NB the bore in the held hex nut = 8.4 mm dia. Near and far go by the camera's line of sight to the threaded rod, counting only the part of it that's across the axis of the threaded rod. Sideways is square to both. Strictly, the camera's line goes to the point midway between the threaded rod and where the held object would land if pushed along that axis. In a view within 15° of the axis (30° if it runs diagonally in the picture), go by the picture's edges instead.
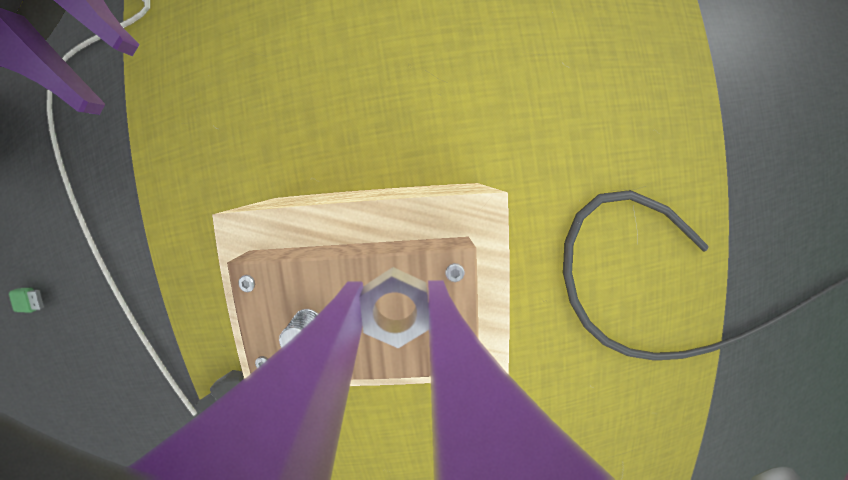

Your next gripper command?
Shift the held hex nut 15.9 mm left and 20.6 mm to the far side. Then push it straight on.
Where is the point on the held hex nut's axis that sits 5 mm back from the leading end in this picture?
[395, 310]
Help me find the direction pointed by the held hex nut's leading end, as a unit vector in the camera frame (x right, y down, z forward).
[-0.04, -0.19, 0.98]
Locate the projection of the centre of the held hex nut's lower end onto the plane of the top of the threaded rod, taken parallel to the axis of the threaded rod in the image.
[396, 298]
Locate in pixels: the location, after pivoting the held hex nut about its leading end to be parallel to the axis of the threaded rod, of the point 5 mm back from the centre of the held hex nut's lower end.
[394, 309]
